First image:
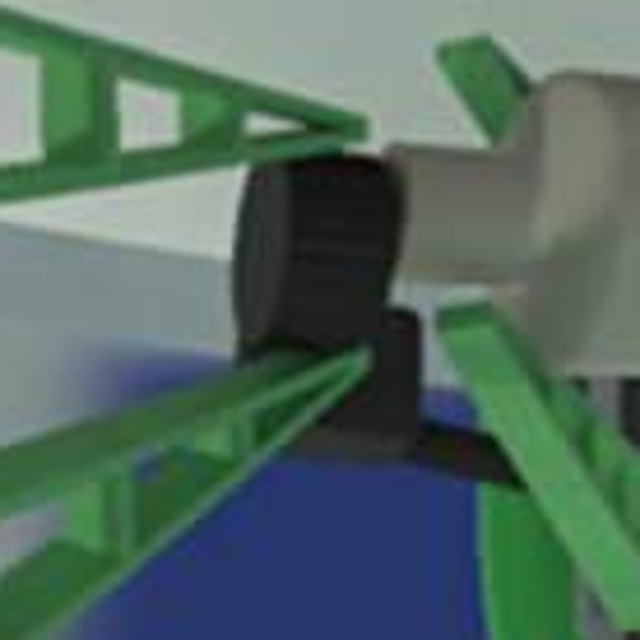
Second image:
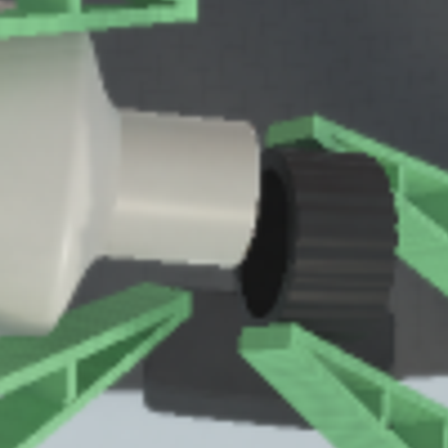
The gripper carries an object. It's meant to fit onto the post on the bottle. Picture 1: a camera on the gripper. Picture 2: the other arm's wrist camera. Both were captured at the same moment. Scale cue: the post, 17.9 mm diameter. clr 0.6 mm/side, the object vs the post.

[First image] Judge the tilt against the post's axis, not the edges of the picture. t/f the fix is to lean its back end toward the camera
false
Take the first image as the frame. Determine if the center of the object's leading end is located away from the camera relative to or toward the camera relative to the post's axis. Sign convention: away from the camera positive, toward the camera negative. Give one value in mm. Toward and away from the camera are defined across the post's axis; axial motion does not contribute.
-4
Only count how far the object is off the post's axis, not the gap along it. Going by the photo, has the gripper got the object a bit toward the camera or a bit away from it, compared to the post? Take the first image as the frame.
A bit toward the camera, 4 mm.
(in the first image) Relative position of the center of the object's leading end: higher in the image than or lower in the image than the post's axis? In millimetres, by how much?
Lower, 5 mm
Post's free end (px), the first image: [384, 212]
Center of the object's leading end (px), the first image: [359, 254]
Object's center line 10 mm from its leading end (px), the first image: [280, 246]
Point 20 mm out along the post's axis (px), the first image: [226, 199]
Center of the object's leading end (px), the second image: [263, 243]
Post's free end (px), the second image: [241, 194]
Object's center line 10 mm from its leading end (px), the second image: [337, 247]
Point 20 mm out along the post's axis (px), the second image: [394, 204]
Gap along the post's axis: 4 mm
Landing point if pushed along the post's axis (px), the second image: [233, 241]
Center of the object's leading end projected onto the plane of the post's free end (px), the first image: [390, 255]
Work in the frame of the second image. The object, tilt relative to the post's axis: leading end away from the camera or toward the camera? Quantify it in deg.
Toward, 4 degrees
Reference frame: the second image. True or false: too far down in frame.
True
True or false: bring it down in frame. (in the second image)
False
